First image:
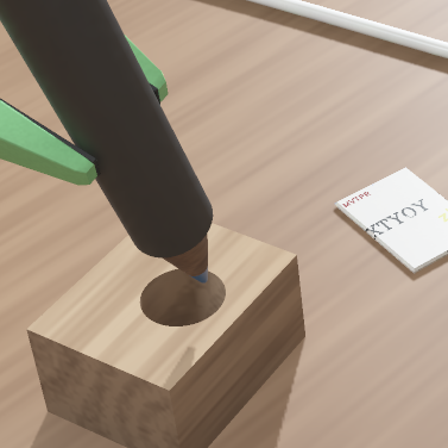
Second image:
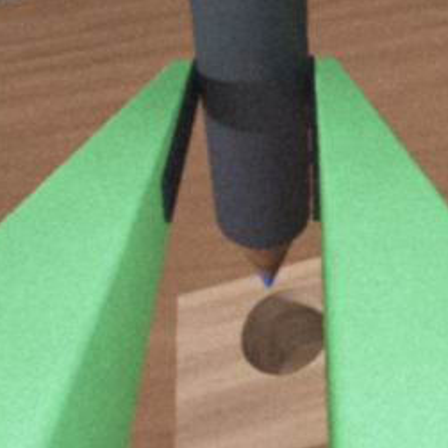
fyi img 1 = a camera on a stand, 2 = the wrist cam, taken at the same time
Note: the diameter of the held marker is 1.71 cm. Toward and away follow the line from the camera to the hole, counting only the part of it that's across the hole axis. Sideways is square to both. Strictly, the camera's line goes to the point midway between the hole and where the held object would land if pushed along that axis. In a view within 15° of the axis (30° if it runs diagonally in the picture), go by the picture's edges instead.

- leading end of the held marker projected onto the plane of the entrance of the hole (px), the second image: (280, 302)
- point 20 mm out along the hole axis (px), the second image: (249, 272)
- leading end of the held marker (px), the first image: (203, 279)

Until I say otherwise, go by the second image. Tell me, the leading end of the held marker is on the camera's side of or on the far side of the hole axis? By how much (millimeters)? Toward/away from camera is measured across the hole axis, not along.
5.9 mm to the far side

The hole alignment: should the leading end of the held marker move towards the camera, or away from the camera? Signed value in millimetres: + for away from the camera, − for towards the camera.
-5.9
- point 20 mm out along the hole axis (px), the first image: (171, 226)
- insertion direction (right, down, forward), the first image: [0.01, 0.80, 0.60]
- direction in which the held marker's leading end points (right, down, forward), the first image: [0.16, 0.60, 0.78]
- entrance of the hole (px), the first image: (182, 296)
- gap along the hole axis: 7.1 mm

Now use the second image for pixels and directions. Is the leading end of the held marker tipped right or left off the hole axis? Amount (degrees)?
16 deg left

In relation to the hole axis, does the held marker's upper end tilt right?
yes
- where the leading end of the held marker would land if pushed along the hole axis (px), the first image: (207, 304)
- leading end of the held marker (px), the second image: (268, 283)
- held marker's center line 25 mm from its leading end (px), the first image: (167, 213)
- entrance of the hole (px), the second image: (285, 329)

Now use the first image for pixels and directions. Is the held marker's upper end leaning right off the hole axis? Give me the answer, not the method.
no

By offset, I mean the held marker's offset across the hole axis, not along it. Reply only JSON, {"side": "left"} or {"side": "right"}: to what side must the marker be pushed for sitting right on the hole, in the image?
{"side": "left"}

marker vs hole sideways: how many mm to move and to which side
4.9 mm, left
